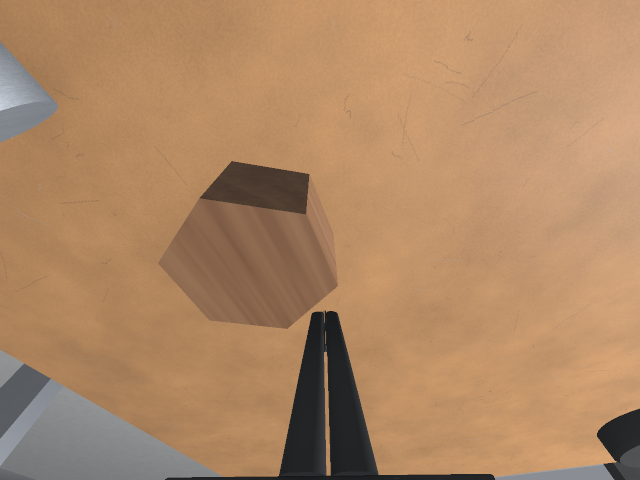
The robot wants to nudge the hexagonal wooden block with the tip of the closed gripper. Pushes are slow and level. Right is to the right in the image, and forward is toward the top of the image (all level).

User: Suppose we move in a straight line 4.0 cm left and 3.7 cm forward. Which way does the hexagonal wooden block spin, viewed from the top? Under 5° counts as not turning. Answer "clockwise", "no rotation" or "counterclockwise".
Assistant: clockwise

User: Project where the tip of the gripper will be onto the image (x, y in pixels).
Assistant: (241, 260)

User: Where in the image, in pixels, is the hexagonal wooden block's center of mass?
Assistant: (259, 246)
